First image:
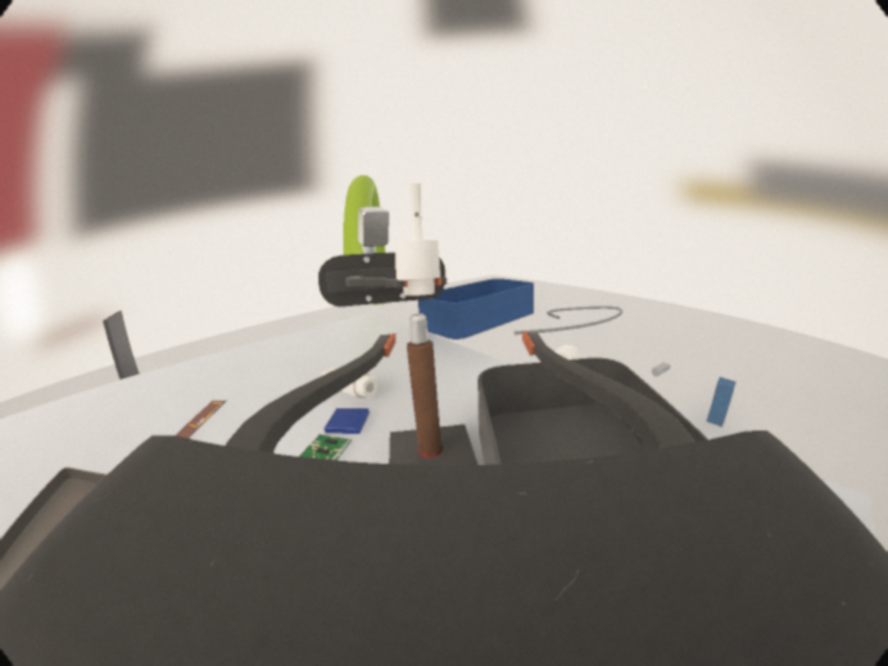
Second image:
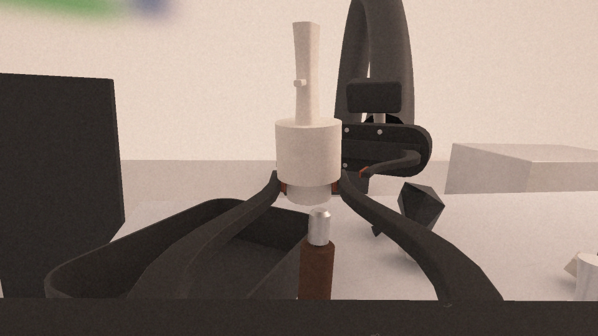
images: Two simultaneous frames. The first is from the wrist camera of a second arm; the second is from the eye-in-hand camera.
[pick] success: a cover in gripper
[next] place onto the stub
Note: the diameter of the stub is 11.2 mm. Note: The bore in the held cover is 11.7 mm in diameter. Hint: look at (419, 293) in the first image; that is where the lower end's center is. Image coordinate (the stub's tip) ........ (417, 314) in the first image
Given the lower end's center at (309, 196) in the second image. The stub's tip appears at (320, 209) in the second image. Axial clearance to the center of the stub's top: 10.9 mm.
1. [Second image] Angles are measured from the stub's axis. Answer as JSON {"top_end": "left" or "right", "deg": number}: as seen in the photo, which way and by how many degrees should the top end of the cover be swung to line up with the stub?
{"top_end": "right", "deg": 4}
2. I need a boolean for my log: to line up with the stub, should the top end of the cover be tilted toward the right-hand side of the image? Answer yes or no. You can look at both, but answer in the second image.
yes
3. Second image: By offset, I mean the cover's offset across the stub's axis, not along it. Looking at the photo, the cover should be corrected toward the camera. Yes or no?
No
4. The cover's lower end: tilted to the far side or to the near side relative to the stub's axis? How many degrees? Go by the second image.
Far side, 5 degrees
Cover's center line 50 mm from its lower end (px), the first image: (416, 219)
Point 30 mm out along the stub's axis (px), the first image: (413, 268)
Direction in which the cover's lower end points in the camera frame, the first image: [0.03, 0.98, 0.21]
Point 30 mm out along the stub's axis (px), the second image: (324, 151)
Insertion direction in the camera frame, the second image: [-0.05, 0.97, 0.23]
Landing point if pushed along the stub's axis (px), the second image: (307, 218)
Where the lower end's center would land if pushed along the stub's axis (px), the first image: (420, 309)
